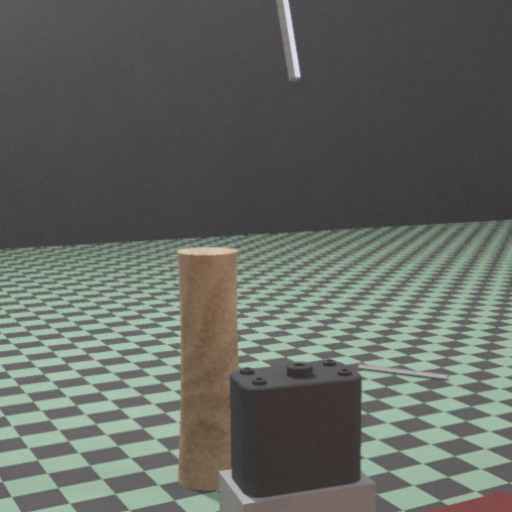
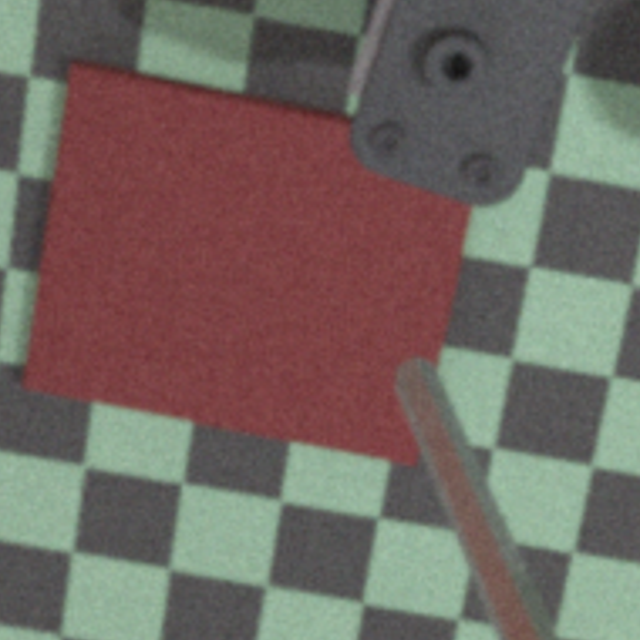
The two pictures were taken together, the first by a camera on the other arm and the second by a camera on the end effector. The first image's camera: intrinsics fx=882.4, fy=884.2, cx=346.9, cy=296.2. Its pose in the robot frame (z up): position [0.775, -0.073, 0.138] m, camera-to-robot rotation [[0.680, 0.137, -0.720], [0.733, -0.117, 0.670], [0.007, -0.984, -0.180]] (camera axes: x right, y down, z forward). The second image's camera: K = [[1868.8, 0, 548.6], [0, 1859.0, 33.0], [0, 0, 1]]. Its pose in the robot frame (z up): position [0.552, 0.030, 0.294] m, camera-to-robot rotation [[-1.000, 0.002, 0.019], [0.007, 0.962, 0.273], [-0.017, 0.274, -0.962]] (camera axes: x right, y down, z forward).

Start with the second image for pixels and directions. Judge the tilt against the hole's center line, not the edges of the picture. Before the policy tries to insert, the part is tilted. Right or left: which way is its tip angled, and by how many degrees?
Left, 16.4 degrees
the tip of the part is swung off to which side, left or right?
left
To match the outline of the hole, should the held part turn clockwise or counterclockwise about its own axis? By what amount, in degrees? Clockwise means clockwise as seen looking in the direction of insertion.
19.7 deg clockwise
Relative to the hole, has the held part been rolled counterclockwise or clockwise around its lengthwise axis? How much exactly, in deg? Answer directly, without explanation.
19.7 deg counterclockwise
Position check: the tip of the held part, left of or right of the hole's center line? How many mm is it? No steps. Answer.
2.2 mm right
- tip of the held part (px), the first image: [294, 79]
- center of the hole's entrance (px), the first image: [299, 364]
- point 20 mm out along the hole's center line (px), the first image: [299, 301]
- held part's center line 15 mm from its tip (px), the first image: [286, 30]
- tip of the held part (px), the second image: [414, 375]
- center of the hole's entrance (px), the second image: [455, 67]
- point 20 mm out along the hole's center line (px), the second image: [444, 116]
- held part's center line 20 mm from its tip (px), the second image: [468, 502]
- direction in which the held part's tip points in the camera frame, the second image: [-0.26, -0.29, 0.92]
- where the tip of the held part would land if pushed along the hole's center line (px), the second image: [473, 68]
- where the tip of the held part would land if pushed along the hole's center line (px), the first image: [295, 363]
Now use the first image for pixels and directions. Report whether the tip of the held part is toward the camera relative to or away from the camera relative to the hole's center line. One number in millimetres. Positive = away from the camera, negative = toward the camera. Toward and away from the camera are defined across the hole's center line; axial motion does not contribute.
1.9
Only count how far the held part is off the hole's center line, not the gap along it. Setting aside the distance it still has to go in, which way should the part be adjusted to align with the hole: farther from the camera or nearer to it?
Nearer
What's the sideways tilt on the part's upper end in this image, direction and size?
Left, 8.8°
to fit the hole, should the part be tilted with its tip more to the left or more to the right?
left
